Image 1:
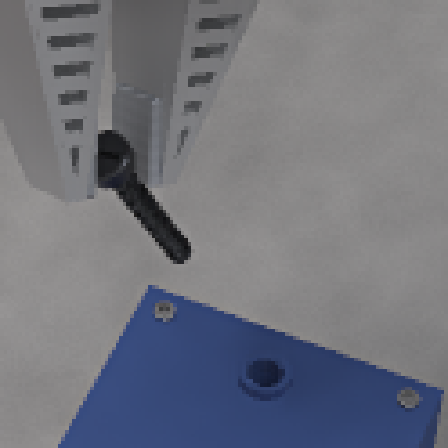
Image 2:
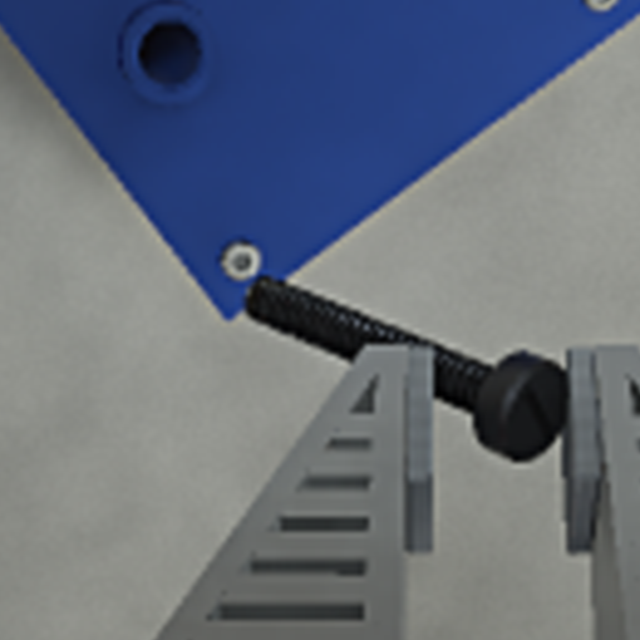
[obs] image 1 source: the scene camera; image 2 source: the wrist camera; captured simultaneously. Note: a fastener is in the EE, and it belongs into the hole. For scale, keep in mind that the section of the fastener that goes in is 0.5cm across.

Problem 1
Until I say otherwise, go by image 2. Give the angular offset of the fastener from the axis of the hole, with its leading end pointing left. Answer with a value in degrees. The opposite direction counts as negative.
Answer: 25
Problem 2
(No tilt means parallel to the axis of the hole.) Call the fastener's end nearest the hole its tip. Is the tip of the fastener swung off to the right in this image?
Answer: No.
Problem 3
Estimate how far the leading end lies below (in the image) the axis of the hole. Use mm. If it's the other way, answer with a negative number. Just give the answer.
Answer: 21
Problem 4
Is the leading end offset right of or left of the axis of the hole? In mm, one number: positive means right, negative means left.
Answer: 5
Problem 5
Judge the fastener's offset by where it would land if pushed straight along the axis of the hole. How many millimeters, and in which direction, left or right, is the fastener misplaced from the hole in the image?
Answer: 5 mm, right
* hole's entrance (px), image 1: (264, 370)
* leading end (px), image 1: (180, 252)
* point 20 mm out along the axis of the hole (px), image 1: (269, 301)
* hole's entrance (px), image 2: (170, 55)
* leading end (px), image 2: (260, 298)
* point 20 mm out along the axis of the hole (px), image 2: (213, 102)
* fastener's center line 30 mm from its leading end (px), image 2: (472, 386)
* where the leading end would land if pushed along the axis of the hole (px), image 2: (225, 248)
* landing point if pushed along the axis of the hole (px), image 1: (180, 308)
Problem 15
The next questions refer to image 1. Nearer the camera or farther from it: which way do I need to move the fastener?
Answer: Nearer the camera.
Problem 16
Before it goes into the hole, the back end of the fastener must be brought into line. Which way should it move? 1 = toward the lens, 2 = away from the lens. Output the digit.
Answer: 2
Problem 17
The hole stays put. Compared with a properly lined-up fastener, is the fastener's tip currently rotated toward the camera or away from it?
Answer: The tip is rotated 16° away from the camera.
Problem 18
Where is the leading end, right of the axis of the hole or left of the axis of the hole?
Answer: left
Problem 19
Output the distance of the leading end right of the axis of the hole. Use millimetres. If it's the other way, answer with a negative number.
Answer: -17
